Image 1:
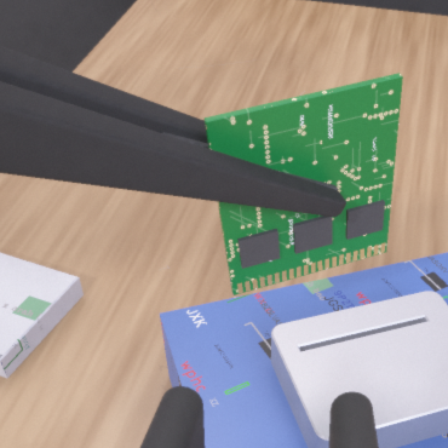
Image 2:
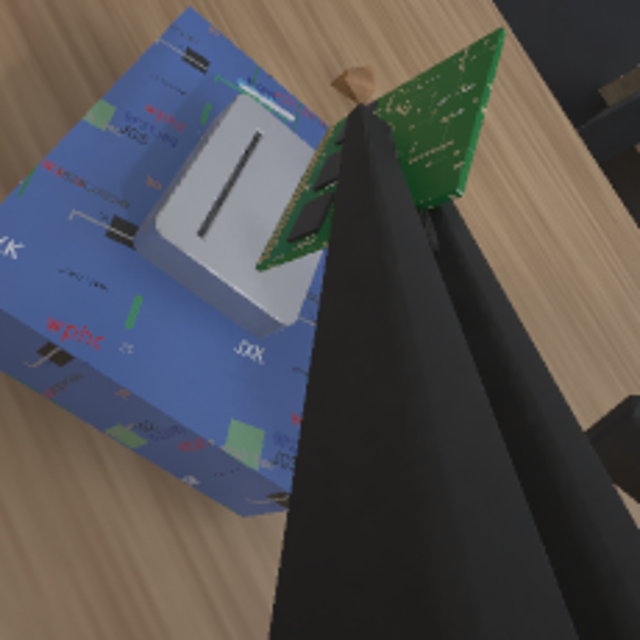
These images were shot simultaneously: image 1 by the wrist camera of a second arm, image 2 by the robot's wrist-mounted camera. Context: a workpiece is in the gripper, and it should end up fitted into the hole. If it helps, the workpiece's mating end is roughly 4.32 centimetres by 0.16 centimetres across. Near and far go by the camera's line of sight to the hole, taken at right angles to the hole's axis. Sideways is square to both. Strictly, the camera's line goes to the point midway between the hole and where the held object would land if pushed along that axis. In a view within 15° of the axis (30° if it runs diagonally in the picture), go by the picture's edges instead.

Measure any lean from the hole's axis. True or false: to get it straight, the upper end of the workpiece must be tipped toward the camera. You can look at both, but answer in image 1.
False
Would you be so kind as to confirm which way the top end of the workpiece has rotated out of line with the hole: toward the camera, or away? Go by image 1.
Toward
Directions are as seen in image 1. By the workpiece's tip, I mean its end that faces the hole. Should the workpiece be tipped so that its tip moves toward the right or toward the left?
Its tip should move toward the left.
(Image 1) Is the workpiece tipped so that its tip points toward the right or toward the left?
Its tip points toward the right.
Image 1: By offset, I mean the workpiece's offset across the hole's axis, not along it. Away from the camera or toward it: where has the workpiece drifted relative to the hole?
Toward it
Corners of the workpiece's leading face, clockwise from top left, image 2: (326, 128), (331, 132), (260, 271), (254, 267)
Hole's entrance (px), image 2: (233, 178)
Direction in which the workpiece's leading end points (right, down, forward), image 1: [0.03, 0.62, 0.79]
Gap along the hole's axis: 3.56 cm
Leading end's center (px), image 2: (296, 193)
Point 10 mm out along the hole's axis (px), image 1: (368, 310)
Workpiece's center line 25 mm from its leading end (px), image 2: (373, 155)
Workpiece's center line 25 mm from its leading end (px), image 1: (308, 199)
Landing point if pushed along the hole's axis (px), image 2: (216, 248)
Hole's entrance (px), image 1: (364, 332)
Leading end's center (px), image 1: (310, 271)
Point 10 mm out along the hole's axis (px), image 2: (252, 163)
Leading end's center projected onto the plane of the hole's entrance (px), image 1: (304, 360)
